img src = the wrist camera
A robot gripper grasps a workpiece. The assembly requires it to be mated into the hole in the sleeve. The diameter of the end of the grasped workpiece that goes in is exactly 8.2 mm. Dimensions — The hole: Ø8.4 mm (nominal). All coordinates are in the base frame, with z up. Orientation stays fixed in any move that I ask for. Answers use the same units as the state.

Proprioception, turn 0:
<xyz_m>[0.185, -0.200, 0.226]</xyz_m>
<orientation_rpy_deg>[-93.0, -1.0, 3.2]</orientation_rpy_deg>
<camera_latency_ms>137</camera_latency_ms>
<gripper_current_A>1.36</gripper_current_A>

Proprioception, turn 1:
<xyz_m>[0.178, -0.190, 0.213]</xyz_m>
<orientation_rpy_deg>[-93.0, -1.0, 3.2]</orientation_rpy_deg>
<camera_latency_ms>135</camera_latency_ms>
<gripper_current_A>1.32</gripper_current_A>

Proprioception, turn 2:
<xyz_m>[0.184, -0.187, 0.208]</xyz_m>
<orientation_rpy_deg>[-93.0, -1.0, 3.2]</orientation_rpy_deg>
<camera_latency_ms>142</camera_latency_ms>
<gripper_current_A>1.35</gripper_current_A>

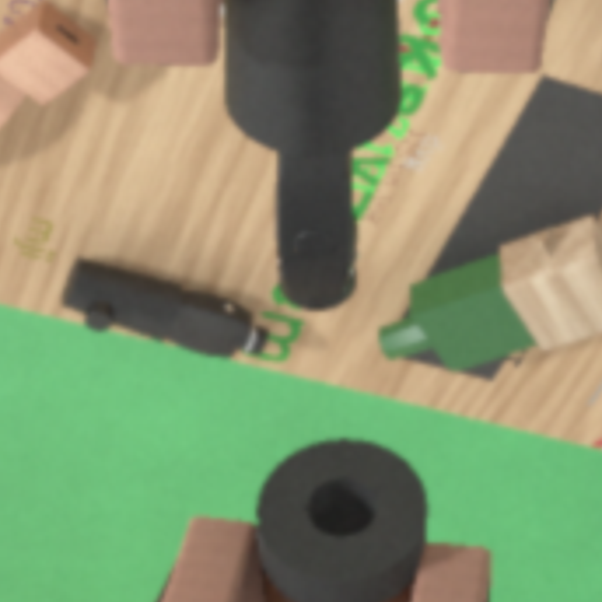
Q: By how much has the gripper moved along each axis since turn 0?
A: [-0.001, 0.013, -0.018]

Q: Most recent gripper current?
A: 1.35 A
